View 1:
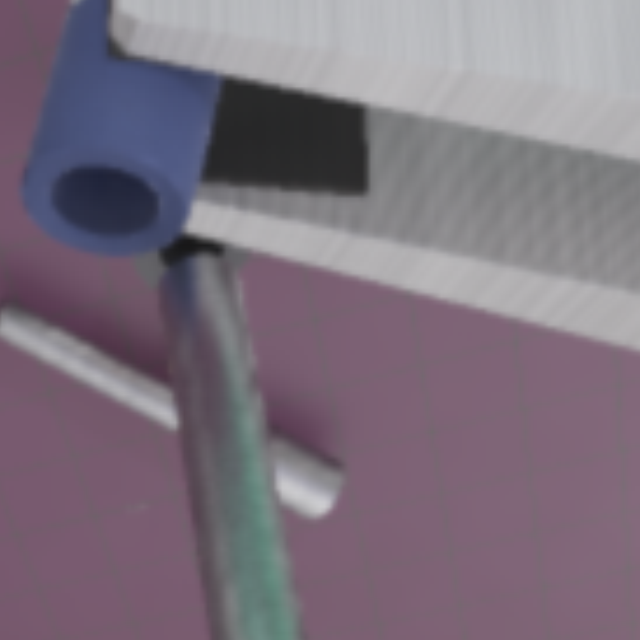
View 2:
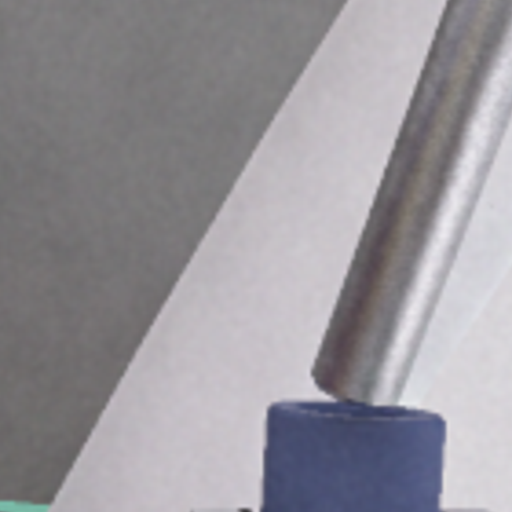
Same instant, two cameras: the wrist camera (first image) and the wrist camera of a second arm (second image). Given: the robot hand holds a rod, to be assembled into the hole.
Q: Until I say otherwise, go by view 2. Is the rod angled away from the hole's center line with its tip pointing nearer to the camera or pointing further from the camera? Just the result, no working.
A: further
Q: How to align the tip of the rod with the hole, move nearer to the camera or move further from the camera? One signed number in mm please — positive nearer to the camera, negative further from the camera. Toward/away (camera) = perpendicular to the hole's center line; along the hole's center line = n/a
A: -9.4
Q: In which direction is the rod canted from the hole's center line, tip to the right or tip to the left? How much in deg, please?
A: 16° left
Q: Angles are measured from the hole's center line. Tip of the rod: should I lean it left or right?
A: Right.
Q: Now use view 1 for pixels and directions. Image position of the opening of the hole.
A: (103, 206)
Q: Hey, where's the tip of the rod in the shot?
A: (196, 279)
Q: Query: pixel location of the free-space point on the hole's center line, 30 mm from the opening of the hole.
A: (19, 543)
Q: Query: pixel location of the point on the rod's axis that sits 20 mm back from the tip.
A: (230, 478)
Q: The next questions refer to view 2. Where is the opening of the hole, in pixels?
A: (355, 409)
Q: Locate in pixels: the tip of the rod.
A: (351, 395)
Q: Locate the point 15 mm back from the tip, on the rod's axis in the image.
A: (428, 193)
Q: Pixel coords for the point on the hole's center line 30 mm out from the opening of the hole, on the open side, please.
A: (382, 19)
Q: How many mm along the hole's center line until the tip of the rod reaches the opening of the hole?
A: 2.0 mm
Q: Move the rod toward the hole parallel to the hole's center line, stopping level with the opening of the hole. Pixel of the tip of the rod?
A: (349, 423)
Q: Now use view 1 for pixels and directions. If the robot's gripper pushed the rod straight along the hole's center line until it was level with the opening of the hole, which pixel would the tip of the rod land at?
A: (201, 258)
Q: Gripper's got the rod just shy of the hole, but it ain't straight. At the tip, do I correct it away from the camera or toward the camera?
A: Toward
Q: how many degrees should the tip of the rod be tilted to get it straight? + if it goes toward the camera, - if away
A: +10°
